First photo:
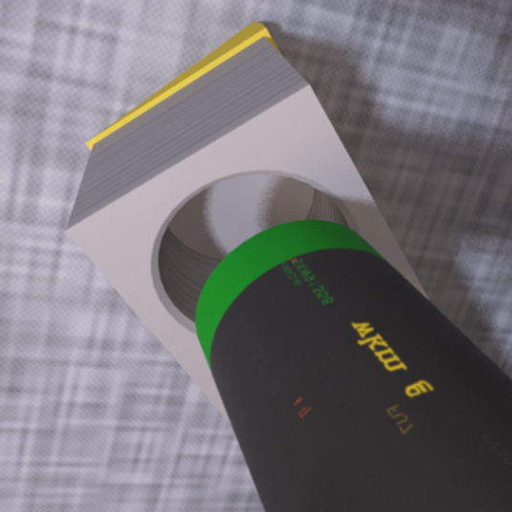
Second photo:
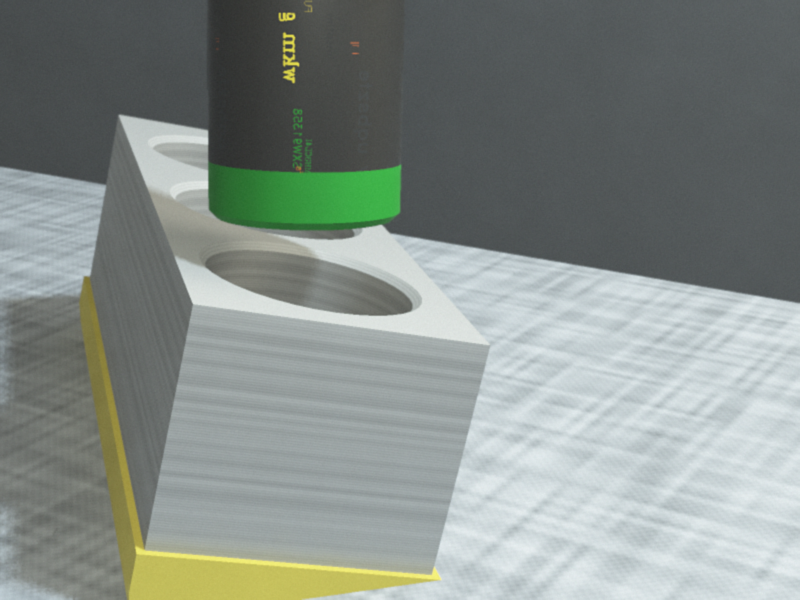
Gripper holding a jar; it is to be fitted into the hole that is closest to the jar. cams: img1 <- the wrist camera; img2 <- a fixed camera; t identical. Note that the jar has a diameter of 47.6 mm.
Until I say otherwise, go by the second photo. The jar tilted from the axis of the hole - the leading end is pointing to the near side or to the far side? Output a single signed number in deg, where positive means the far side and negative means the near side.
-4.1
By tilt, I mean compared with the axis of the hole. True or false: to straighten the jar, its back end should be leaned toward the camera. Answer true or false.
true
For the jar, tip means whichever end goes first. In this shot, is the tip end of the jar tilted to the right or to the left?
It's tilted to the right.
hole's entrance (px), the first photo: (256, 265)
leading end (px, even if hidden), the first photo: (286, 299)
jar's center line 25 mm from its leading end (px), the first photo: (337, 376)
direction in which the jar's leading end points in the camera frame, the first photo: [-0.21, -0.41, 0.89]
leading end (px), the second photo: (304, 217)
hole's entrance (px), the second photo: (311, 276)
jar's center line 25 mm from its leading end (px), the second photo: (305, 116)
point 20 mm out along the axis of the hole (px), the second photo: (328, 200)
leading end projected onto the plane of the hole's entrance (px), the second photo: (293, 270)
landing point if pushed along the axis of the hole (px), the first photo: (275, 266)
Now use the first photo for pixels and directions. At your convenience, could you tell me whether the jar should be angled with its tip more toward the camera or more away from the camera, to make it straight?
Away
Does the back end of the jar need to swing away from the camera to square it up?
No
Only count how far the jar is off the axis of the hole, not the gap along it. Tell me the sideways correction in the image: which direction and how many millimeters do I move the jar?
Left, 4.9 mm
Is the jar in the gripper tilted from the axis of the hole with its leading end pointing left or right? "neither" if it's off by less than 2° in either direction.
left
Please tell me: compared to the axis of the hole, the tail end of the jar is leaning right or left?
right
